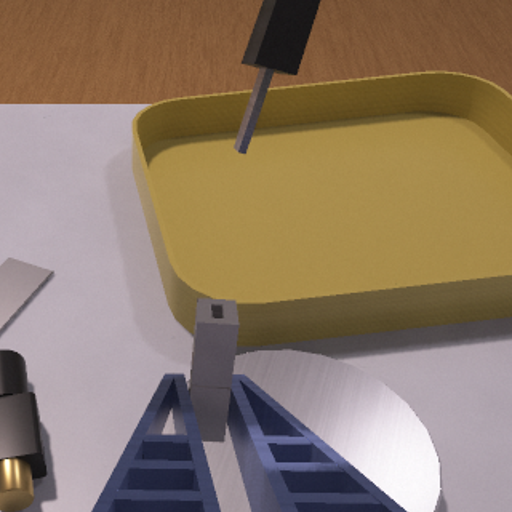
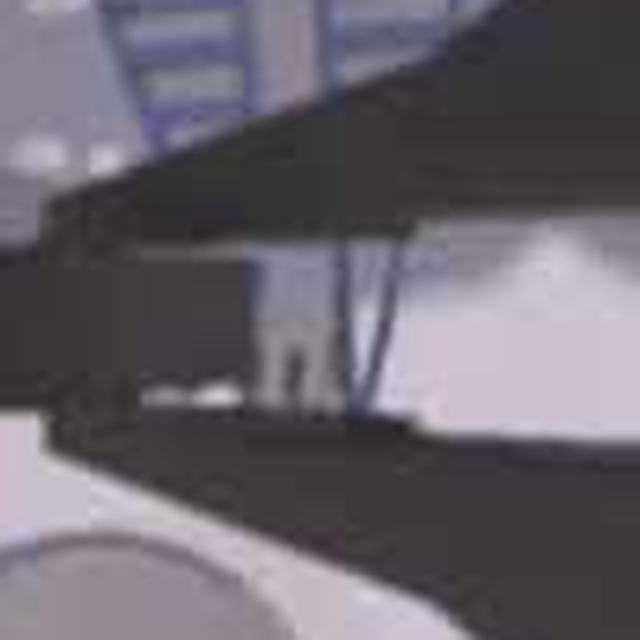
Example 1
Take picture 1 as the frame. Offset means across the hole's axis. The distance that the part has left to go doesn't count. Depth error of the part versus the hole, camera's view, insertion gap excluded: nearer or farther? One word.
nearer
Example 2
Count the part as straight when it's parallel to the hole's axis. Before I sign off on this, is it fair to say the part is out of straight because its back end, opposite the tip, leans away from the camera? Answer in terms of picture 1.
Yes
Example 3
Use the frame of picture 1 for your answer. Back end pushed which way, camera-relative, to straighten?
Toward the camera.
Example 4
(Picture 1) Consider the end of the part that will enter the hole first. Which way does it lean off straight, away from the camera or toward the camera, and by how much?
Toward the camera, 3.7°
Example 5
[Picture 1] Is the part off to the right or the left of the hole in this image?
The right
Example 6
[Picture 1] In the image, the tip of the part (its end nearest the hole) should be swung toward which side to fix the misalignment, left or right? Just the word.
right
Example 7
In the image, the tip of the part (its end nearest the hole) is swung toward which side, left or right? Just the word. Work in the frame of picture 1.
left
